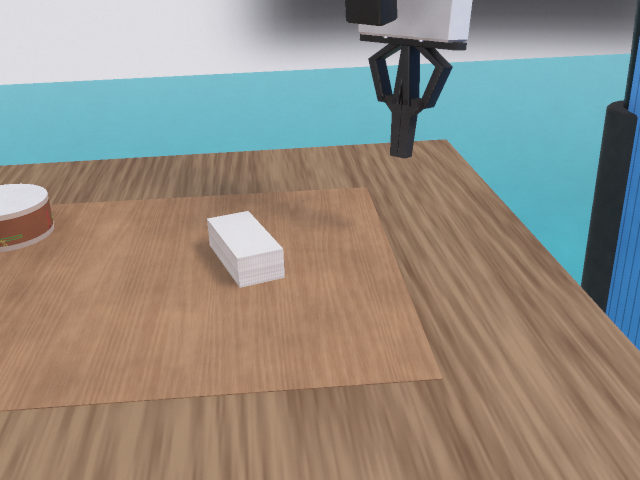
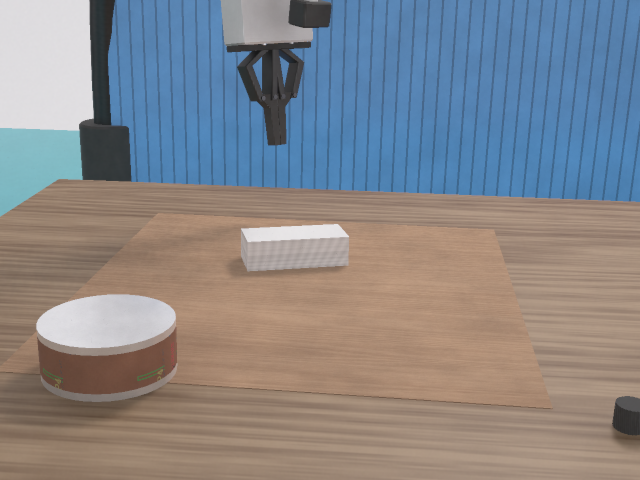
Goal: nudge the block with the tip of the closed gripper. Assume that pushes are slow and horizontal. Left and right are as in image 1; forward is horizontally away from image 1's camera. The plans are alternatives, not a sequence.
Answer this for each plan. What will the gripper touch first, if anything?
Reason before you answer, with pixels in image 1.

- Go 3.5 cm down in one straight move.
Path of the gripper's tip: [400, 156] to [400, 193]
Height above the table: 7.5 cm to 4.0 cm
Nothing is in the way.
Answer: Nothing

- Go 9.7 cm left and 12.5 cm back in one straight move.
Path of the gripper's tip: [400, 156] to [283, 214]
Height above the table: 7.5 cm to 7.5 cm
Nothing is in the way.
Answer: Nothing
